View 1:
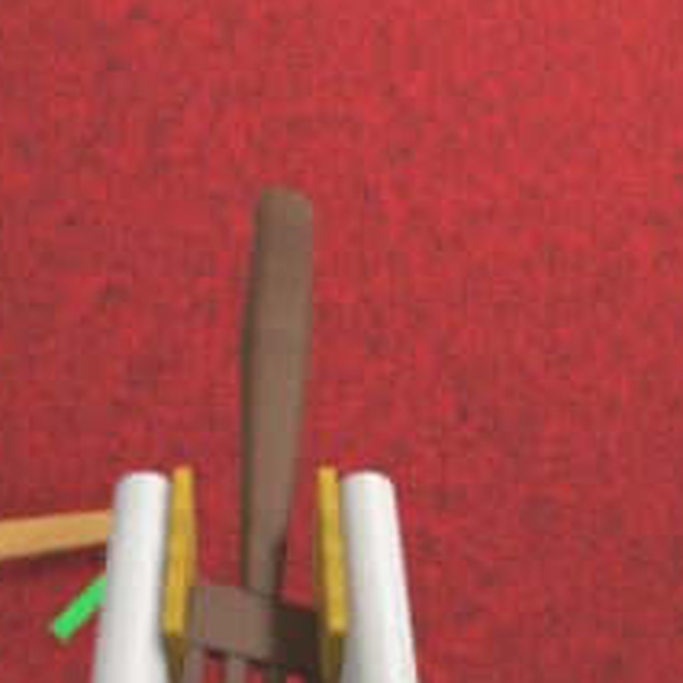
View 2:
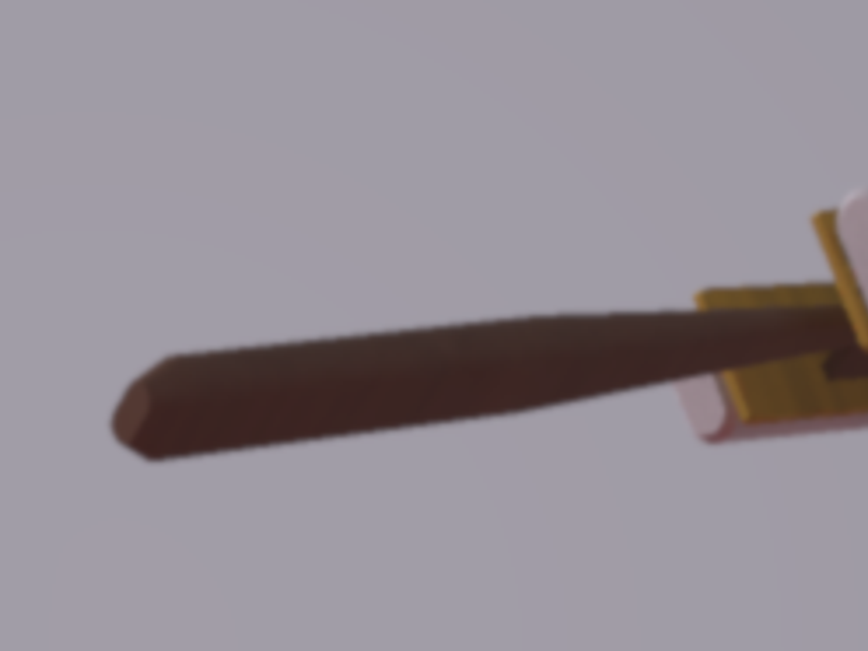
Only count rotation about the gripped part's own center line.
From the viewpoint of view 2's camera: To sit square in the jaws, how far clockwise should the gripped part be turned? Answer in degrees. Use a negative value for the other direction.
18
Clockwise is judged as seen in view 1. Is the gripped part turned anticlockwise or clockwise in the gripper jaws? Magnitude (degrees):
18° clockwise
